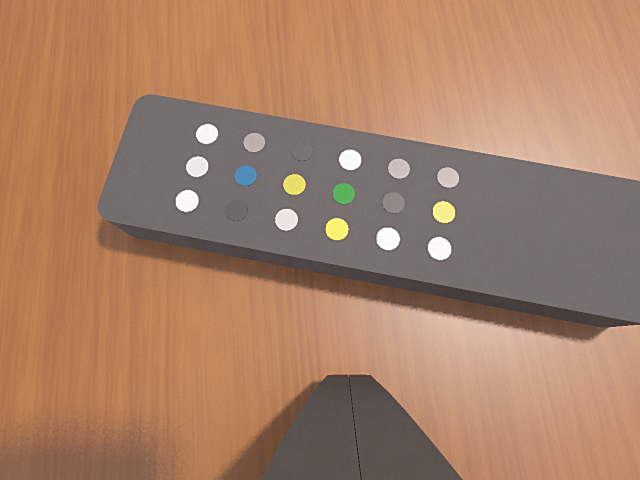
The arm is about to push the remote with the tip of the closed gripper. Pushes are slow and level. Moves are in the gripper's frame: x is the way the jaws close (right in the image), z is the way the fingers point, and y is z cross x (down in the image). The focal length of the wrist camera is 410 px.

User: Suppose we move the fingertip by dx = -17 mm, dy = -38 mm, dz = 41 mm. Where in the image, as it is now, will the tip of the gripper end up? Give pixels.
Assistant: [294, 207]

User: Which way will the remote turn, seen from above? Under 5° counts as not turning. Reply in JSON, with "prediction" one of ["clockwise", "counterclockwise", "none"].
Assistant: {"prediction": "clockwise"}
